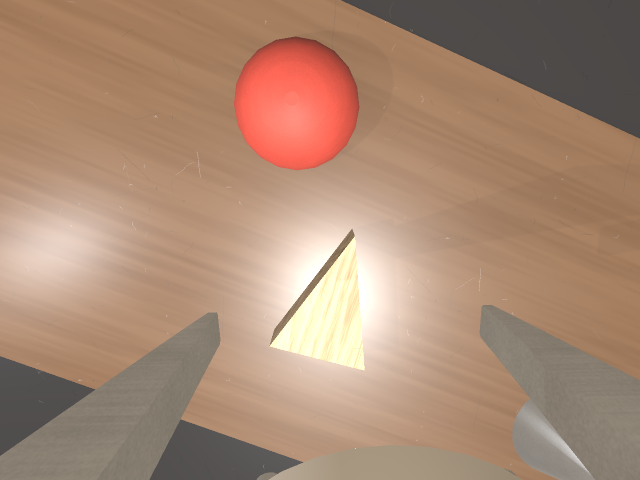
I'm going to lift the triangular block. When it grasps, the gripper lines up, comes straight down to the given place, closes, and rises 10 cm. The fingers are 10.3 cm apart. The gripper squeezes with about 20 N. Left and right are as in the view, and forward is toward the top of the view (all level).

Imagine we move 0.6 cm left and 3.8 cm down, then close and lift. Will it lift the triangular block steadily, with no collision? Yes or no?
No
